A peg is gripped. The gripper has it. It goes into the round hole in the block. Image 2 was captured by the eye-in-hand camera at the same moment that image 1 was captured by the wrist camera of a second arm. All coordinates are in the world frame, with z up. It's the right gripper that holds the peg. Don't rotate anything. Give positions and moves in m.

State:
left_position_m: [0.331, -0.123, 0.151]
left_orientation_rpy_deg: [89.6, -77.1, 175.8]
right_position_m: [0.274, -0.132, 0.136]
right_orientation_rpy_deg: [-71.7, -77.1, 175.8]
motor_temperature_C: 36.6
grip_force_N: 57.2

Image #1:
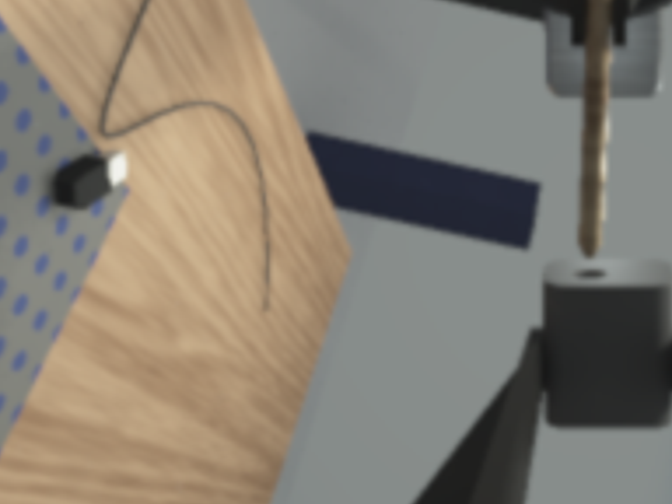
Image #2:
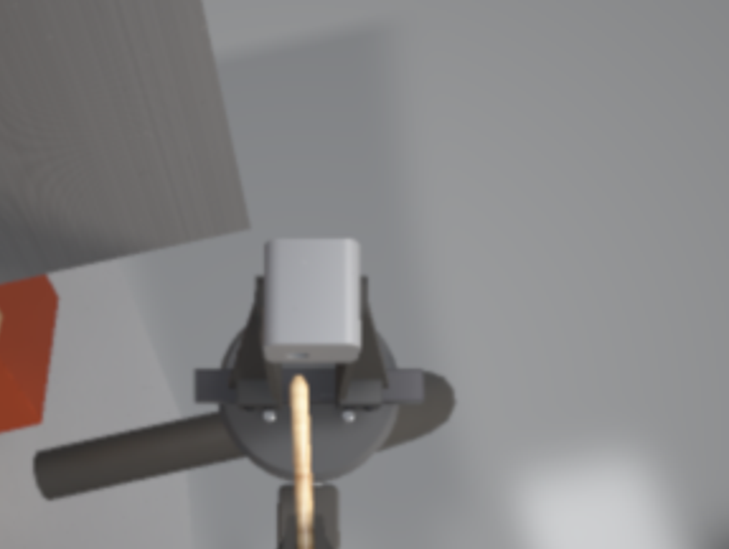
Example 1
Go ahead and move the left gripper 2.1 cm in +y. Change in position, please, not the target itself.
[0.000, 0.021, 0.000]
